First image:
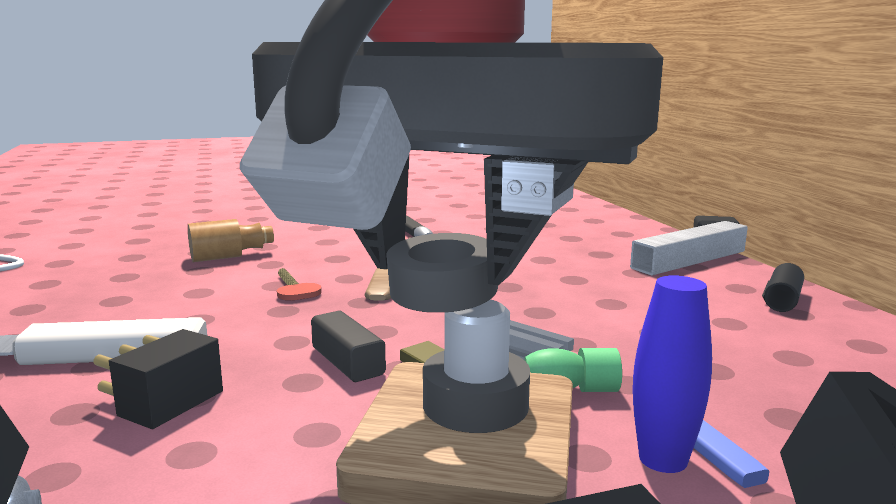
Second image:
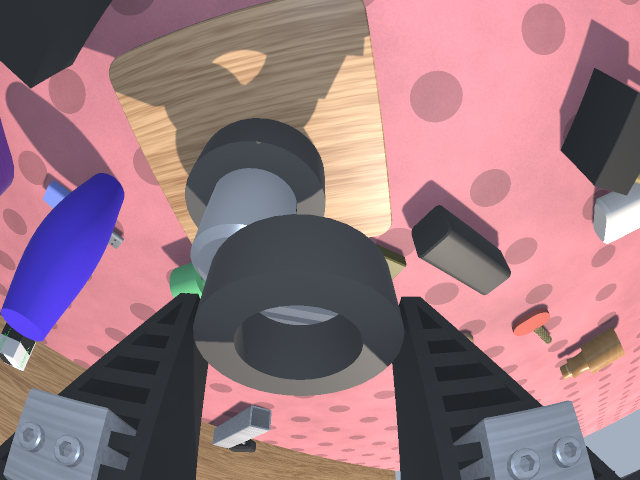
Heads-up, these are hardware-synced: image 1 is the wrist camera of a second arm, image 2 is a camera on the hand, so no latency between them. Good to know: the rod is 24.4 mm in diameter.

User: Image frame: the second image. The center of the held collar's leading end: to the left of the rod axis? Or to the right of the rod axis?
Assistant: Right
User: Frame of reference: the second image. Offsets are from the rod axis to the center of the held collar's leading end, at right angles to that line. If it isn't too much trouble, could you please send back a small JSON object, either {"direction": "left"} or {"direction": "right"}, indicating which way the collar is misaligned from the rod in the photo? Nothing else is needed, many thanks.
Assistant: {"direction": "right"}
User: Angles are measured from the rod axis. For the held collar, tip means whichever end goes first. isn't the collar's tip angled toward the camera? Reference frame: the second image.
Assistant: no
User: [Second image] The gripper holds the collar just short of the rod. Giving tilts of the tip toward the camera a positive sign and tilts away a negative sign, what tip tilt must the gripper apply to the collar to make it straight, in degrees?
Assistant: +5.1°
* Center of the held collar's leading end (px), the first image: (443, 289)
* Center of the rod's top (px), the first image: (477, 307)
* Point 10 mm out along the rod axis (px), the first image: (477, 281)
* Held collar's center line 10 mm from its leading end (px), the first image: (442, 265)
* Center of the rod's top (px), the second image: (238, 269)
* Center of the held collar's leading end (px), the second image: (299, 290)
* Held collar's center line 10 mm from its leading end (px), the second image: (298, 325)
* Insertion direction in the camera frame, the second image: [0.00, -0.67, 0.74]
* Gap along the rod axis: 4 mm
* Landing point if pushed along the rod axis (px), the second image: (300, 275)
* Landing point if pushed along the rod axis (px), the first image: (443, 300)
